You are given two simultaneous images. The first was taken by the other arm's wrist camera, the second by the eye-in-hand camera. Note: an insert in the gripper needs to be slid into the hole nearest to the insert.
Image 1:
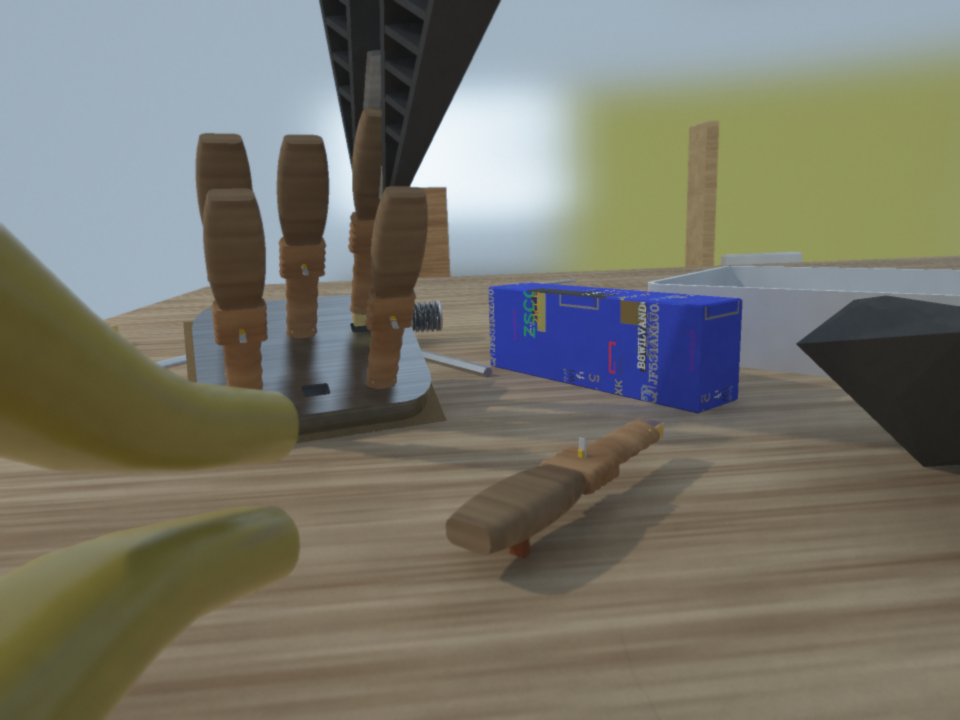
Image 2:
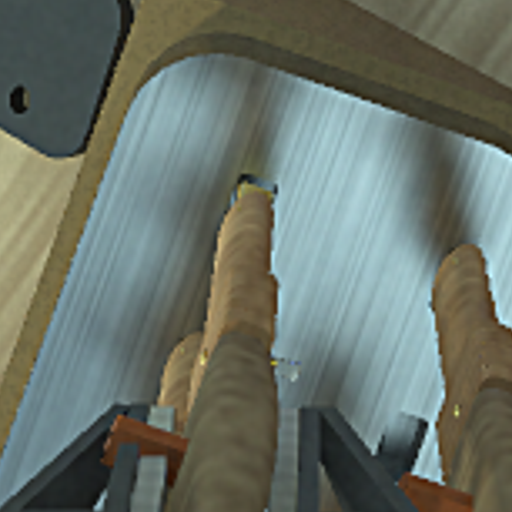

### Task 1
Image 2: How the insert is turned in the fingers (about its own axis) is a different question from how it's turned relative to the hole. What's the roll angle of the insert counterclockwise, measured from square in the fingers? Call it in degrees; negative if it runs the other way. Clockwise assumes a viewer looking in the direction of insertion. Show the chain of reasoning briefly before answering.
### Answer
Across its tip, its midline runs from (231, 209) to (264, 221)
Square in the fingers, that would run from (230, 214) to (265, 215)
So it's rolled about 19° clockwise
Final answer: -19
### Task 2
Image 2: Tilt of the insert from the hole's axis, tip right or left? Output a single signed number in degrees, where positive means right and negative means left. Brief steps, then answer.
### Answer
Tip at (247, 215)
50 mm back along its center line: (225, 425)
If it were straight, that would be at (227, 425)
The difference has a component of 2.1 px left
At about 11.03 px/mm, that's 2.1 / 11.03 = 0.2 mm
Its back end leans asin(0.2 / 50) = 0° that way
Final answer: 0
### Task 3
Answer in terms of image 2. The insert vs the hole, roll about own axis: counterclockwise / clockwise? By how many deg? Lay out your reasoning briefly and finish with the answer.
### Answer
Across its tip, its midline runs from (231, 209) to (264, 221)
Matched to the hole, that would run from (231, 209) to (264, 221)
So it's rolled about 0°
Final answer: 0°
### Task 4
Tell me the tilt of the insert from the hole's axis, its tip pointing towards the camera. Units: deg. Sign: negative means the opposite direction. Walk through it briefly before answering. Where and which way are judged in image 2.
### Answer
If it were straight, the insert would be seen about 21° from end-on
It's seen about 21° from end-on
Its back end leans 21 - 21 = 0°
Final answer: 0
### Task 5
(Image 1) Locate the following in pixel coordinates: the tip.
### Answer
(363, 321)
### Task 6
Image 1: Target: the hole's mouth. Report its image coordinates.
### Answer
(362, 326)
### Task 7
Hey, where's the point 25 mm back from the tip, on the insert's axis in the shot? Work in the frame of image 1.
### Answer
(369, 262)
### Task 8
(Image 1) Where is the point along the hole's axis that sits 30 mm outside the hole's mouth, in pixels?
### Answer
(369, 255)
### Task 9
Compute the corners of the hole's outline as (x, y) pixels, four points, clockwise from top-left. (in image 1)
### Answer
(349, 323), (372, 321), (375, 330), (352, 332)
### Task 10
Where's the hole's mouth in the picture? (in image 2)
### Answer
(249, 210)
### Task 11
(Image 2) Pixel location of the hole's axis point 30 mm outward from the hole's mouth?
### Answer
(238, 321)
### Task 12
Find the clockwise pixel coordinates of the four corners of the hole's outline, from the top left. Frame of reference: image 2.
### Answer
(241, 171), (280, 184), (256, 249), (217, 235)
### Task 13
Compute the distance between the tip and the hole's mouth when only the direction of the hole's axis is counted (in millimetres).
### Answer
2.2
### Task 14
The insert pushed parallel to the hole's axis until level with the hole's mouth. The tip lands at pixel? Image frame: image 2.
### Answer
(248, 208)
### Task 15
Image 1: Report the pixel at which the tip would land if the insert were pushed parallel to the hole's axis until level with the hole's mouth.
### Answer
(363, 326)
